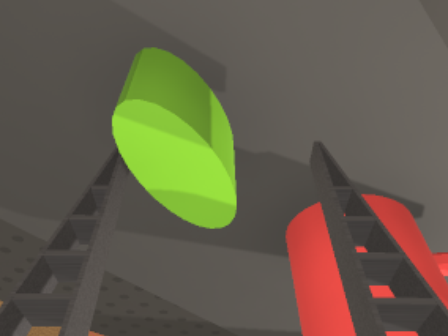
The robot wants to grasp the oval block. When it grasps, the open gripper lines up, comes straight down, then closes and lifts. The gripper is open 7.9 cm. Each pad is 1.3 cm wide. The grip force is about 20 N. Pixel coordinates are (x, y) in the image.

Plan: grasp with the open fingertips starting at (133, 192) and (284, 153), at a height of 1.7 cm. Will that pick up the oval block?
Yes
